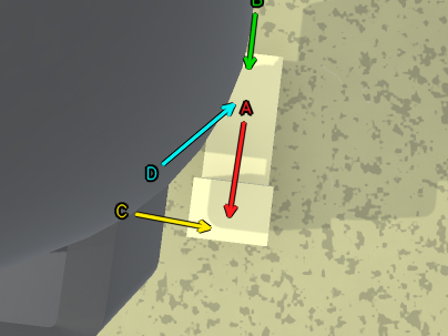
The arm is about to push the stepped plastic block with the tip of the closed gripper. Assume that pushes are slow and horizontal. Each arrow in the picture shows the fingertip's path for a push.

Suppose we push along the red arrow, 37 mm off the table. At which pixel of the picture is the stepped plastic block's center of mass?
(237, 165)

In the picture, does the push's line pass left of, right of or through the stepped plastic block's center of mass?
Through it

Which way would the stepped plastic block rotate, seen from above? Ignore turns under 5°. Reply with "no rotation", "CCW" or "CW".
no rotation
